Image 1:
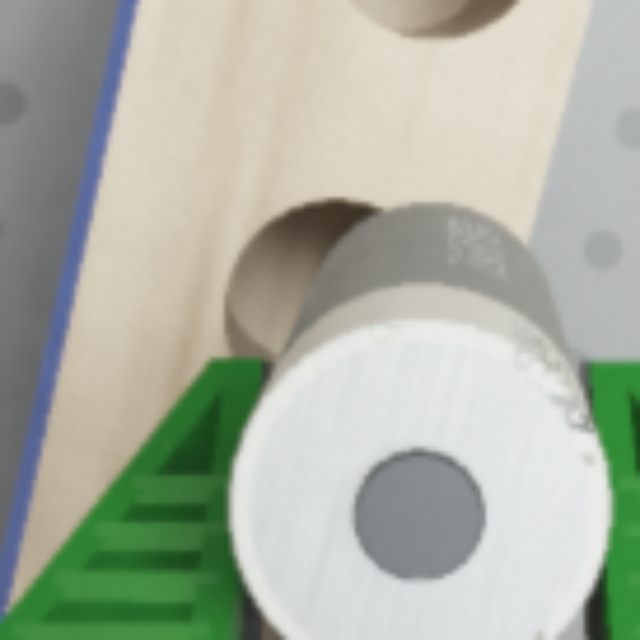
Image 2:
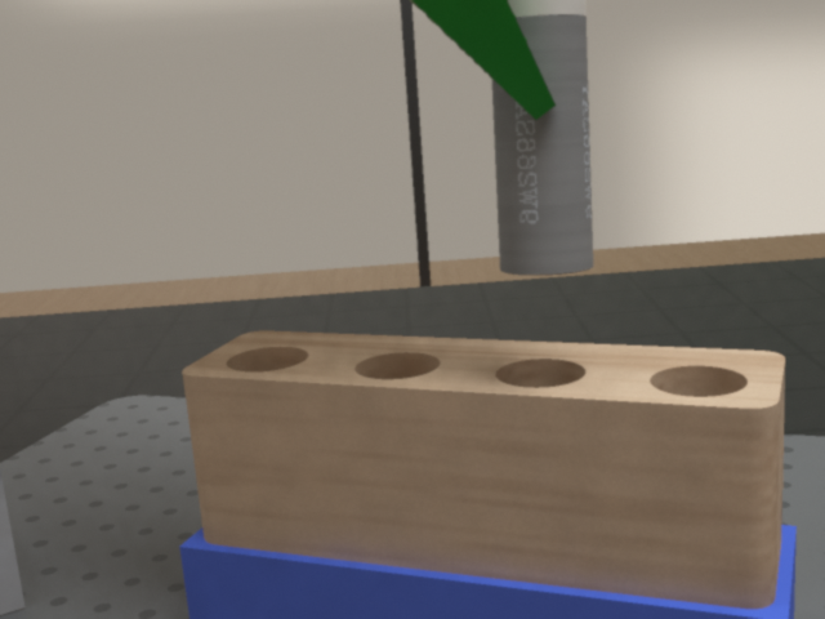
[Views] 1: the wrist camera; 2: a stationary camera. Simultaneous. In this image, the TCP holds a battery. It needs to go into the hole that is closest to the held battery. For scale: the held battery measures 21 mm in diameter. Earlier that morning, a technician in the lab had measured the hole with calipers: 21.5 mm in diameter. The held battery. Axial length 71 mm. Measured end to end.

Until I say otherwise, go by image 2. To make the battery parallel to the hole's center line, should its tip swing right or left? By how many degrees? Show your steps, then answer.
Tip at [546, 269]
50 mm back along its center line: [538, 42]
If it were straight, that would be at [537, 42]
The difference has a component of 0.7 px right
At about 4.67 px/mm, that's 0.7 / 4.67 = 0.1 mm
Its back end leans asin(0.1 / 50) = 0° that way
So: 0 degrees

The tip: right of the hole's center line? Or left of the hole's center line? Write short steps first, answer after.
Tip at [546, 269], hole at [540, 372]
Gap along the axis ≈ 26.6 mm
Pushed straight in, it lands at [550, 381]
Its miss has a component of 10.1 px right
Scale that way ≈ 4.29 px/mm
Offset = 10.1 / 4.29 = 2.4 mm
So: right

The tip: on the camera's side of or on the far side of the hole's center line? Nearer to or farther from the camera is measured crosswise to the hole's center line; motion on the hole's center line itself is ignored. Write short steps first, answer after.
Tip at [546, 269], hole at [540, 372]
Gap along the axis ≈ 26.6 mm
Pushed straight in, it lands at [550, 381]
Its miss has a component of 8.9 px towards the camera
Scale that way ≈ 1.39 px/mm
Offset = 8.9 / 1.39 = 6.4 mm
So: camera's side

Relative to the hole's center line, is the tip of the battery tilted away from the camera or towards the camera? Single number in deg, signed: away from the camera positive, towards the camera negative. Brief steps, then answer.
If it were straight, the battery would be seen about 77° from end-on
It's seen about 82° from end-on
Its back end leans 82 - 77 = 5° away from the camera, so its tip points towards the camera
So: -5
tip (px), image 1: [430, 329]
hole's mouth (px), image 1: [336, 314]
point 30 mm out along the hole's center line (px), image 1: [357, 365]
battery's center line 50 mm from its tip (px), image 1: [423, 443]
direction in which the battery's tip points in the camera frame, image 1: [0.02, -0.30, 0.95]
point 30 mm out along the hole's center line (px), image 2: [535, 249]
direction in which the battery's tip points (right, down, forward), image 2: [0.06, 0.99, 0.16]
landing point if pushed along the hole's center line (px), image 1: [404, 288]

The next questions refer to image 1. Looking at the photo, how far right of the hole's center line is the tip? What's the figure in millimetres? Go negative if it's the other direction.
6.4

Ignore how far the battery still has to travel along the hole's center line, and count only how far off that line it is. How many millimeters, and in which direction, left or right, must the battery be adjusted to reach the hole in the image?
6.4 mm, left
